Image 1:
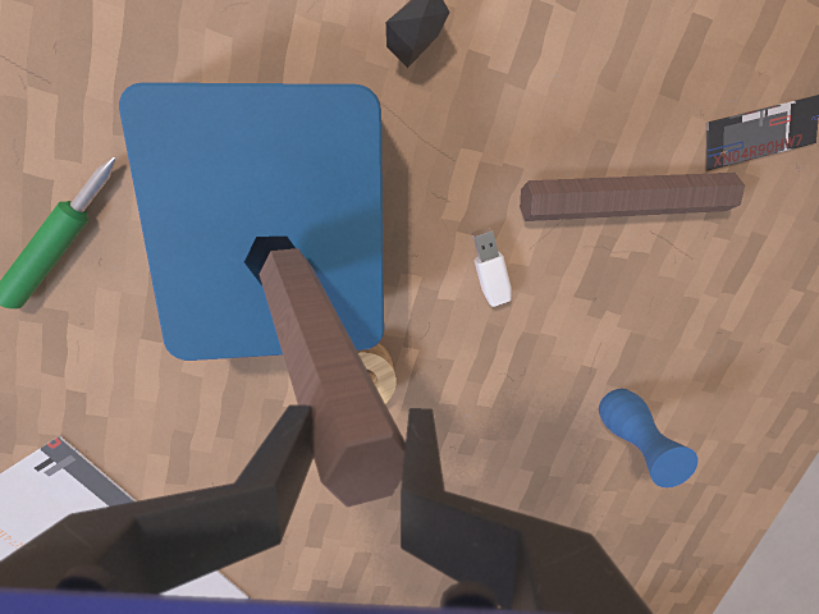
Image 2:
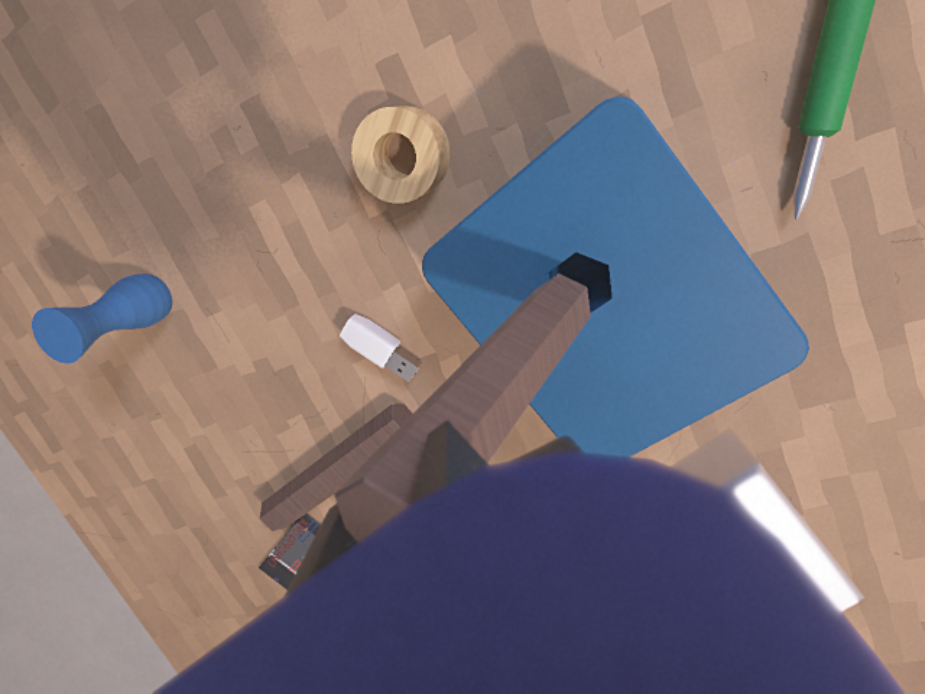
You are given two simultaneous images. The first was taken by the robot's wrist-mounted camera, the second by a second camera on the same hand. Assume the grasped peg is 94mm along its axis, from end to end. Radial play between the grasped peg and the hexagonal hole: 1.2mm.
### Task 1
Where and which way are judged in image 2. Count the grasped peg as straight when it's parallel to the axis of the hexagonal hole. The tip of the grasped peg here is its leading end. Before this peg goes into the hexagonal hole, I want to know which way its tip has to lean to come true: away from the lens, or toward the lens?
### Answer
Away from the lens

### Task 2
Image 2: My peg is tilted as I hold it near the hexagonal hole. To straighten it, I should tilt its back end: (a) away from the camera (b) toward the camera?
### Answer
b

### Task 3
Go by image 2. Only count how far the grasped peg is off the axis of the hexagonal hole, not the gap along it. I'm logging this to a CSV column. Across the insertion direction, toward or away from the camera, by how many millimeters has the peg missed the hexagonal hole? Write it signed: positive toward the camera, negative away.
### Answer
-3.1

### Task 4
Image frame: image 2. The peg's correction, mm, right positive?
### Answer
3.3 mm

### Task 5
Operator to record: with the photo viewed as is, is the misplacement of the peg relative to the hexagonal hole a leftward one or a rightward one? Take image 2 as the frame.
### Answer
Leftward

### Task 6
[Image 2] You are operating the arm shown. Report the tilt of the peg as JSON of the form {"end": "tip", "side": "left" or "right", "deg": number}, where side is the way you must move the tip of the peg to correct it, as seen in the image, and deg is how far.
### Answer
{"end": "tip", "side": "left", "deg": 11}

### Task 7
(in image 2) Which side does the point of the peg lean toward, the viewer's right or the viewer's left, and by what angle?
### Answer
The viewer's right, 11°
